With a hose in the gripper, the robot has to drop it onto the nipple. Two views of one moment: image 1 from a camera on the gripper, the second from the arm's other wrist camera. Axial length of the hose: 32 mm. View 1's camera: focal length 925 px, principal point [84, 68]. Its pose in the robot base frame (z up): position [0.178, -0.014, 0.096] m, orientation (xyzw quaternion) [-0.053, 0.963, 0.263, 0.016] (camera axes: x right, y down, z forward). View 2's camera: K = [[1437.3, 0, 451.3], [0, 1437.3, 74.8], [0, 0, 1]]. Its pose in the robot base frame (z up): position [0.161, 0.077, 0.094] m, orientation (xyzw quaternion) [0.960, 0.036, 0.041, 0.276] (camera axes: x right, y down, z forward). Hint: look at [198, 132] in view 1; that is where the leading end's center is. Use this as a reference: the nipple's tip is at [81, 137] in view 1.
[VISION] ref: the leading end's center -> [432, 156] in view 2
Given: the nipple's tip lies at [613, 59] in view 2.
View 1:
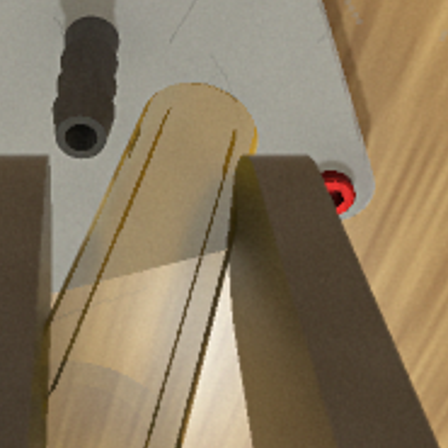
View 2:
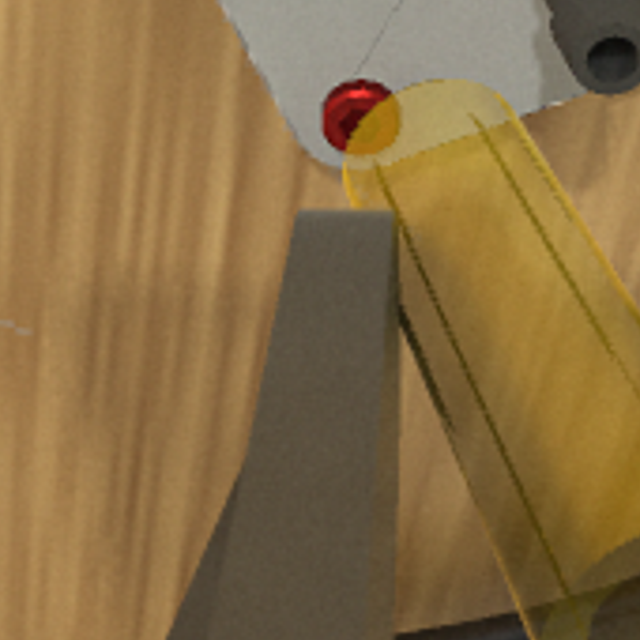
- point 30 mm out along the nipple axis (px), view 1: [52, 399]
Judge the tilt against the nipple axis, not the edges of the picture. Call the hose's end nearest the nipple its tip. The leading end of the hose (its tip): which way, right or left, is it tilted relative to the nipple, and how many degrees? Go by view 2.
Left, 14°
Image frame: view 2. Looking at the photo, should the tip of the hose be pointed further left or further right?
It should be pointed further right.
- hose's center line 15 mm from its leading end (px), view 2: [522, 329]
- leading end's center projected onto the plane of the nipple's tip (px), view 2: [429, 118]
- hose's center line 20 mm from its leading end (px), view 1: [143, 290]
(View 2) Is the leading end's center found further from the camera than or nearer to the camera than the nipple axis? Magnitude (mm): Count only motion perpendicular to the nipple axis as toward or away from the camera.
1.7 mm further
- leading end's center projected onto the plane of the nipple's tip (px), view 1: [196, 108]
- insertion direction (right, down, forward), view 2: [-0.06, -0.53, 0.84]
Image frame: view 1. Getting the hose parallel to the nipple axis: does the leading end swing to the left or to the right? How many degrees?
14° left
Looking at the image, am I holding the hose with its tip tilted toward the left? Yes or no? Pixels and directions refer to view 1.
No
